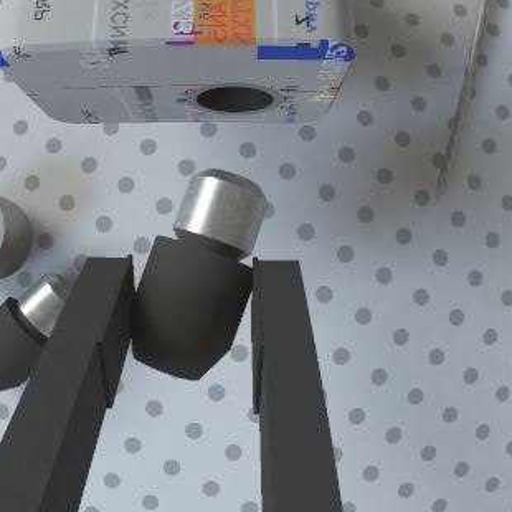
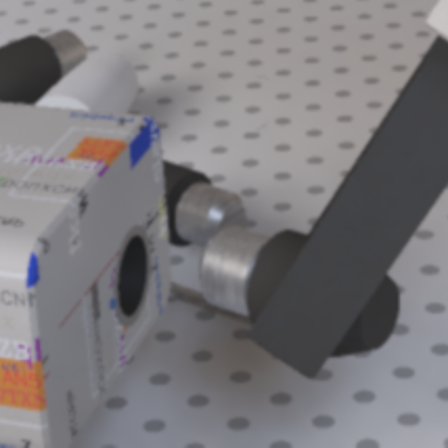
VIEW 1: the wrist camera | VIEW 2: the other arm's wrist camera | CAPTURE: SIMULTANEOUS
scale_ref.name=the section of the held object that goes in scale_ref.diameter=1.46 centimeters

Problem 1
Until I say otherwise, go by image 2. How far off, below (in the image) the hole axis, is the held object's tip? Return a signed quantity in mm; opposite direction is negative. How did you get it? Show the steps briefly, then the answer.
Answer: Tip at (216, 262), hole at (132, 275)
Gap along the axis ≈ 16.7 mm
Pushed straight in, it lands at (130, 252)
Its miss has a component of 22.7 px up in the image
Scale that way ≈ 5.52 px/mm
Offset = 22.7 / 5.52 = 4.1 mm
So: -4.1
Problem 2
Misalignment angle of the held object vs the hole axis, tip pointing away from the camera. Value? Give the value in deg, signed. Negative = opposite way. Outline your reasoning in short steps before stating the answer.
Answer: If it were straight, the held object would be seen about 72° from end-on
It's seen about 56° from end-on
Its rear end leans 72 - 56 = 16° closer to the camera, so its tip points farther from the camera
So: 16
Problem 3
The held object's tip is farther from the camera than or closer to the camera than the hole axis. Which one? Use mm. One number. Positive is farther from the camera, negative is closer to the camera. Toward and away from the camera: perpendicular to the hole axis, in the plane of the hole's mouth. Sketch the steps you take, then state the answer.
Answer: Image 2: tip at (216, 262), hole at (132, 275)
Image 1: tip at (233, 179), hole at (234, 100)
Let g be the gap along the axis, d the offset away from image 2's camera, and s the offset downward in image 2
s ≈ -4.1 mm
In image 2 it looks 14.7 mm out along the axis: 0.93 g + 0.35 d = 14.7
In image 1 it looks -0.2 mm across the axis (right is positive): 0.86 d - 0.51 s = -0.2
Solving: g = 16.8 mm, d = -2.7 mm
So: -2.7
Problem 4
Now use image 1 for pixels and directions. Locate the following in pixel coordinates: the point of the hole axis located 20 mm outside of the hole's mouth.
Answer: (234, 202)
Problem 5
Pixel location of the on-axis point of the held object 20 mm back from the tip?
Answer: (195, 286)
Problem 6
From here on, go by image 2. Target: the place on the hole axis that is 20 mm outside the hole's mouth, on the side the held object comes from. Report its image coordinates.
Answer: (235, 288)
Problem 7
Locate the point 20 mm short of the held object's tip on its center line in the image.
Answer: (306, 291)
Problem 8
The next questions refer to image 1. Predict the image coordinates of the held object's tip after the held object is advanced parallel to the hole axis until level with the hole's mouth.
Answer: (233, 91)
